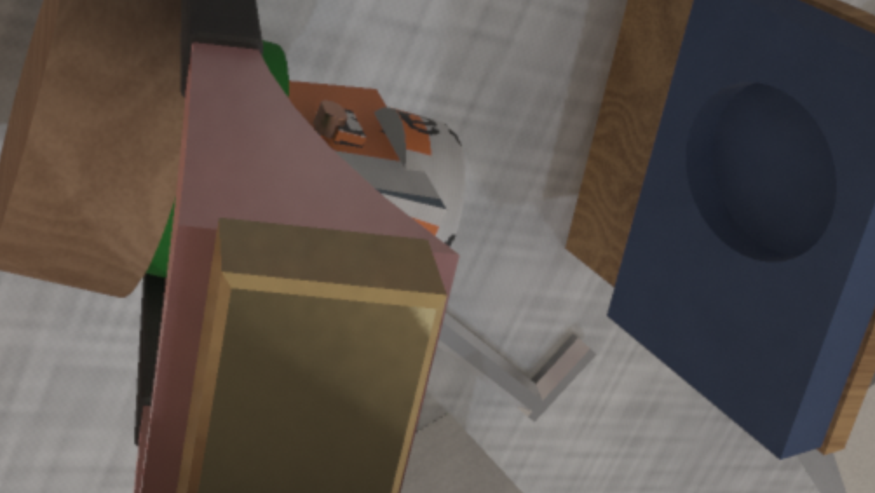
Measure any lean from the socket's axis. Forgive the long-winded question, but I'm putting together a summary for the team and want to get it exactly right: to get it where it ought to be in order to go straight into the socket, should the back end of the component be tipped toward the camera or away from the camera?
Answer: Toward
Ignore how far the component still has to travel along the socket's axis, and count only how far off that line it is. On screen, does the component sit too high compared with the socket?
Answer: Yes
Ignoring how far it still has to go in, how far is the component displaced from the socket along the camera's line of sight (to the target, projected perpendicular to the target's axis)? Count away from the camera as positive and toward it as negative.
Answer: +2 mm
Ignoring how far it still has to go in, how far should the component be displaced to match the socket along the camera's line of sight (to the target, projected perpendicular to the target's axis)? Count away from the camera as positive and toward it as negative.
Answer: -2 mm
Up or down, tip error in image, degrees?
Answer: Down 22°
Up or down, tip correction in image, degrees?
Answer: Up 22°
